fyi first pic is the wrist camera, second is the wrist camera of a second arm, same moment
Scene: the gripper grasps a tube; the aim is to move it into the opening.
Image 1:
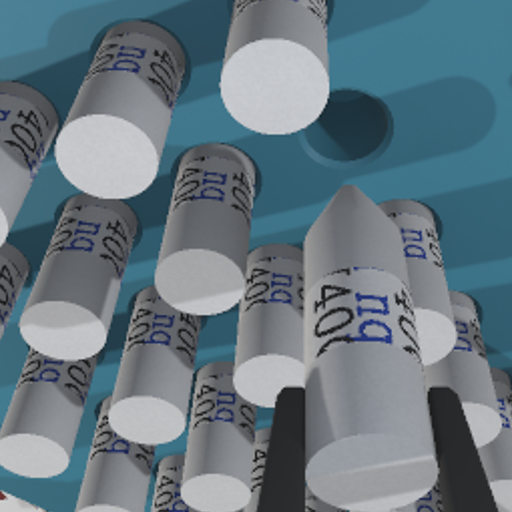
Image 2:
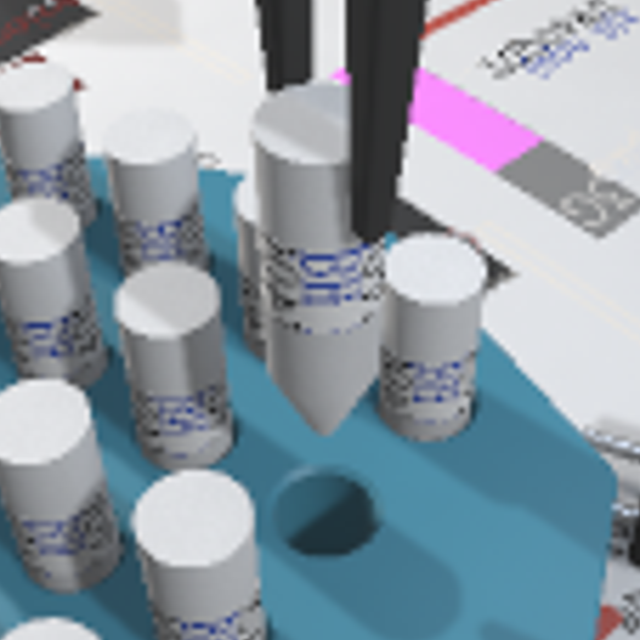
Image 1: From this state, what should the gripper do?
It's lined up and straight, so guide it straight in.
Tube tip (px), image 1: [348, 193]
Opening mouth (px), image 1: [345, 129]
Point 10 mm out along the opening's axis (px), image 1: [347, 152]
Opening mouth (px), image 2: [324, 509]
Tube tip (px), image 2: [323, 424]
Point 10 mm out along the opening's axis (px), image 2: [324, 479]
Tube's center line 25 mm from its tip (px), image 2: [322, 329]
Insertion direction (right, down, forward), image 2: [0.04, 0.54, 0.84]
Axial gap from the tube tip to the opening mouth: 0.026 m
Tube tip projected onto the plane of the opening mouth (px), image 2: [324, 508]
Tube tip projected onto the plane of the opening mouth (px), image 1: [344, 129]
